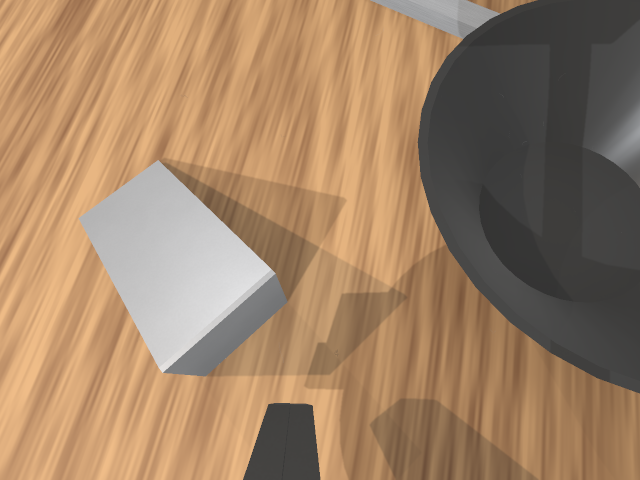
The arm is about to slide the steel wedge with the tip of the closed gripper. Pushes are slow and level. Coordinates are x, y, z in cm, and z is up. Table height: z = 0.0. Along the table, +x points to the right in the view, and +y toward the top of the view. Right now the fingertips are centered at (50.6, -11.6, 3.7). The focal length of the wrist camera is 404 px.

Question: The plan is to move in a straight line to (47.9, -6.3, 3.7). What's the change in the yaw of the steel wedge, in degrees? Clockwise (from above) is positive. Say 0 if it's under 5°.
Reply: -15
